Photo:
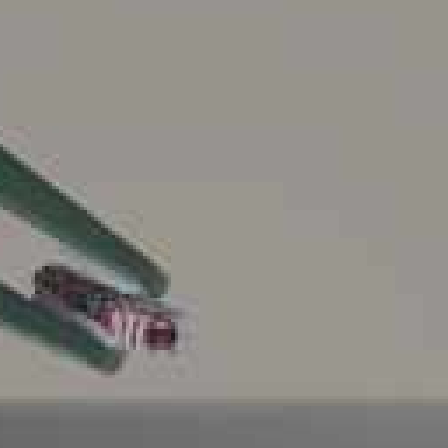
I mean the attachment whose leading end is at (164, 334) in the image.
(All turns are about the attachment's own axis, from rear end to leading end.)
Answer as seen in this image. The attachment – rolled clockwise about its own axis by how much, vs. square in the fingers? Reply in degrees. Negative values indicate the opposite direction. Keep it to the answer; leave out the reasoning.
-27.5
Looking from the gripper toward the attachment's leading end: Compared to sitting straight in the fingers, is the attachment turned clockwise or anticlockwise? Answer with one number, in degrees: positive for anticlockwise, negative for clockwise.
-27.5
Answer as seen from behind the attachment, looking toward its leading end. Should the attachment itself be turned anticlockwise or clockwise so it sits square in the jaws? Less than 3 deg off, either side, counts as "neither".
anticlockwise
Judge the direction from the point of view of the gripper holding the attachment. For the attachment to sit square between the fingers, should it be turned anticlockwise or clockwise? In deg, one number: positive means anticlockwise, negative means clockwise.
27.5
